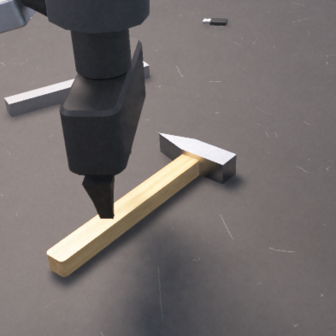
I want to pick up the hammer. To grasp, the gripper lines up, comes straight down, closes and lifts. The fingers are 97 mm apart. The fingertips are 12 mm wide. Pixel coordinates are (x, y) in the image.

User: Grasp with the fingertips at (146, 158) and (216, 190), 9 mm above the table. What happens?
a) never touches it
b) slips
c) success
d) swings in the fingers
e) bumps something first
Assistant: c
